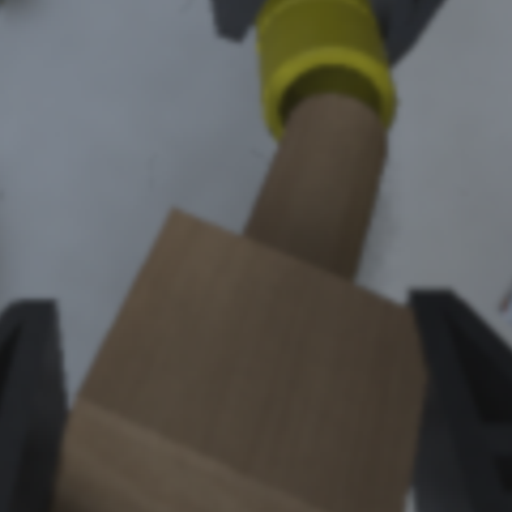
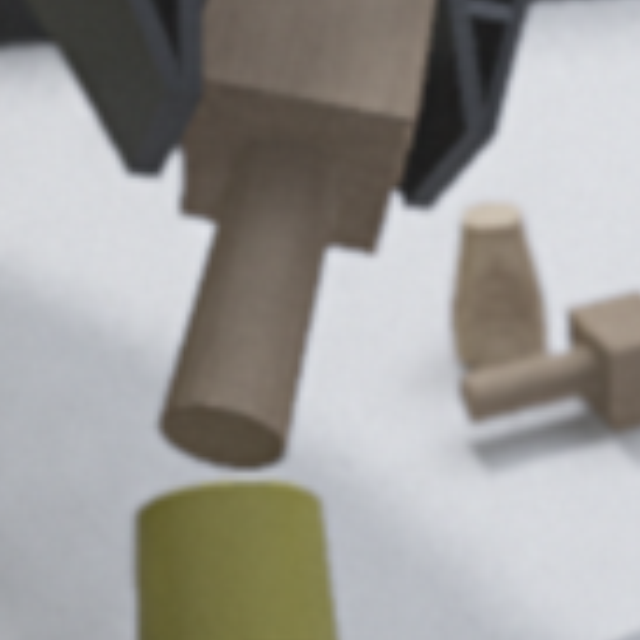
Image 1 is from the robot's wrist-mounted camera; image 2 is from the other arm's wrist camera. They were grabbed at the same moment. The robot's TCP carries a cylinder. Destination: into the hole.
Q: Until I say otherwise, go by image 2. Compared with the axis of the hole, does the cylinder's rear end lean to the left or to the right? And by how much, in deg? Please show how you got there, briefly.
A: Leading end at (221, 439)
30 mm back along its center line: (289, 160)
If it were straight, that would be at (198, 133)
The difference has a component of 89.7 px to the right
At about 10.56 px/mm, that's 89.7 / 10.56 = 8.5 mm
Its rear end leans asin(8.5 / 30) = 16° that way, so its leading end points to the left
Answer: right, 16 deg
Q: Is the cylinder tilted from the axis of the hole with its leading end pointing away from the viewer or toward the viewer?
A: toward
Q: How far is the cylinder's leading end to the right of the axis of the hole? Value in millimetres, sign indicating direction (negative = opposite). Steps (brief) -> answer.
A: Leading end at (221, 439), hole at (227, 508)
Gap along the axis ≈ 5.5 mm
Pushed straight in, it lands at (226, 507)
Its miss has a component of 1.0 px to the left
Scale that way ≈ 12.95 px/mm
Offset = 1.0 / 12.95 = 0.1 mm
Answer: -0.1
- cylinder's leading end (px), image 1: (337, 138)
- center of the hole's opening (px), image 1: (330, 108)
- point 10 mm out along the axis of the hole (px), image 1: (341, 166)
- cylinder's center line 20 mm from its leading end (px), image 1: (291, 276)
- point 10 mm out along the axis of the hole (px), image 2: (218, 387)
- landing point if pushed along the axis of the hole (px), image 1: (331, 107)
